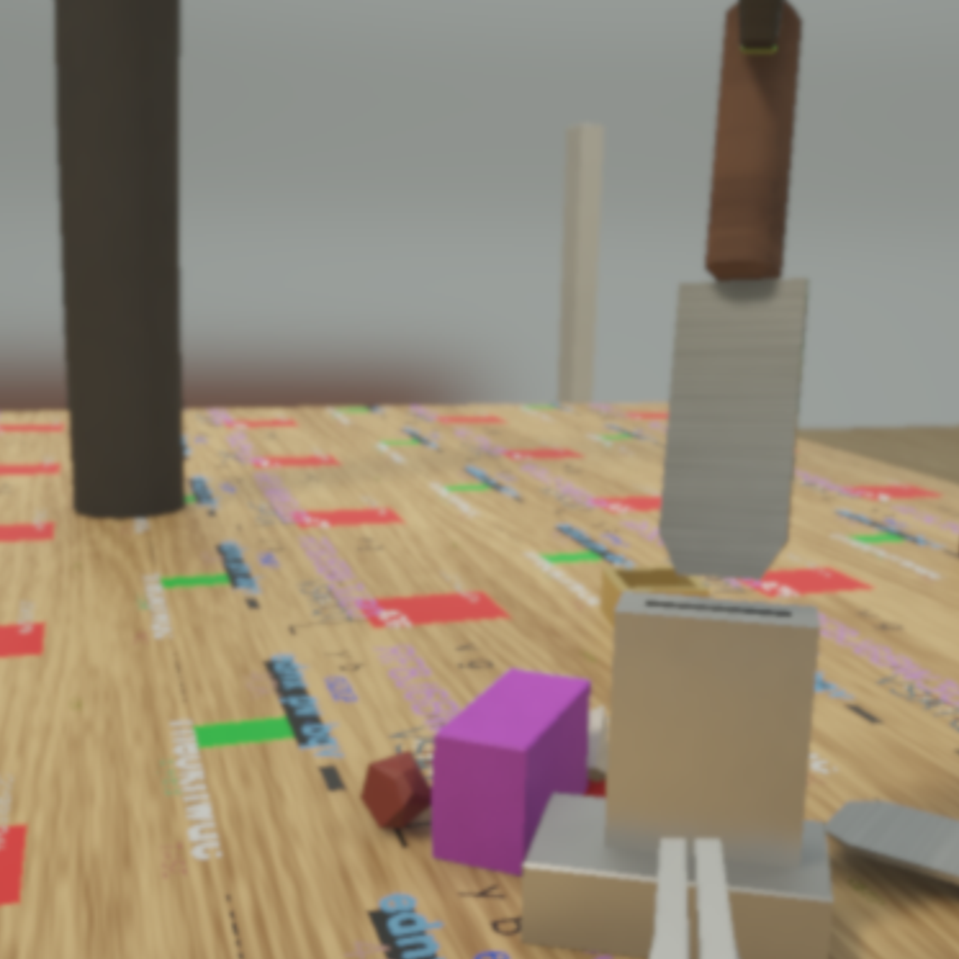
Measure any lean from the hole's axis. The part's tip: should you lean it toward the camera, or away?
away
